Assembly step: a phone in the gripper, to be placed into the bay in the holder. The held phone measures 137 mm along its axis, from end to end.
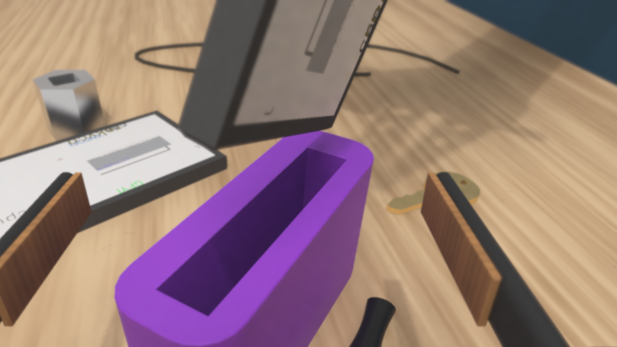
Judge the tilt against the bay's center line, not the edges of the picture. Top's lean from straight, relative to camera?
14° away from the camera.
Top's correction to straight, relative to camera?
14° toward the camera.
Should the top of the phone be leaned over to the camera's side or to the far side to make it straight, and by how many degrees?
To the camera's side, 14 degrees.
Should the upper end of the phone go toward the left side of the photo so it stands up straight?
Yes
